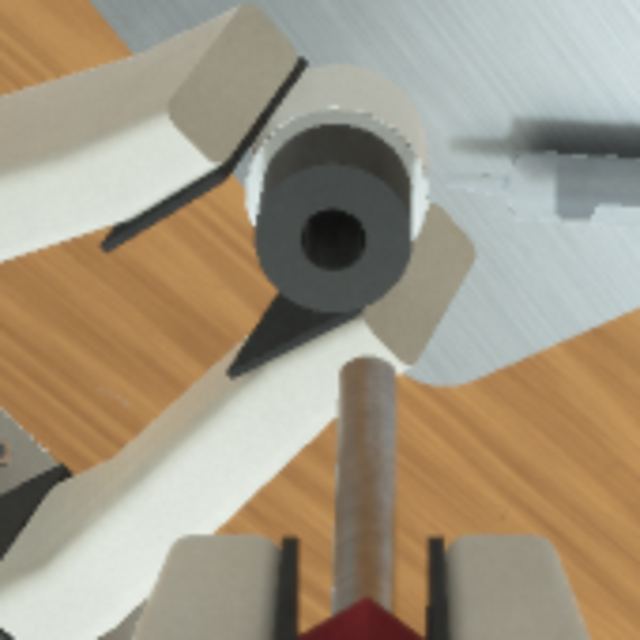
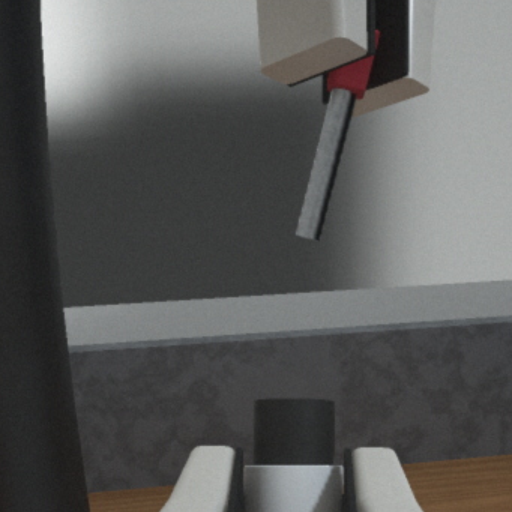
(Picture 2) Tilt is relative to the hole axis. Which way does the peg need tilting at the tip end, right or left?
Right
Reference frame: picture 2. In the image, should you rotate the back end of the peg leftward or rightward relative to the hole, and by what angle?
Leftward, 14°
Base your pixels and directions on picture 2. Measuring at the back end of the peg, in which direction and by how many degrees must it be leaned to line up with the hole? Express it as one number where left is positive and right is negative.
+14°
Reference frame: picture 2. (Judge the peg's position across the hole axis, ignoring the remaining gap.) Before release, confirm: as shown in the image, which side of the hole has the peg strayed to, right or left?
Right
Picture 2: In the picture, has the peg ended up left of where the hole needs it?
No
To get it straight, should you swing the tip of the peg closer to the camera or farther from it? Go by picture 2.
closer
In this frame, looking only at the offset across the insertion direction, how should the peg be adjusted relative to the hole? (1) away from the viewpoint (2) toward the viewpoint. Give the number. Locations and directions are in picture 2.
2
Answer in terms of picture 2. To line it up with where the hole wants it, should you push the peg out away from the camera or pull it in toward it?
Pull in
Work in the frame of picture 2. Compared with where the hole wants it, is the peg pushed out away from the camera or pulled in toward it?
Pushed out
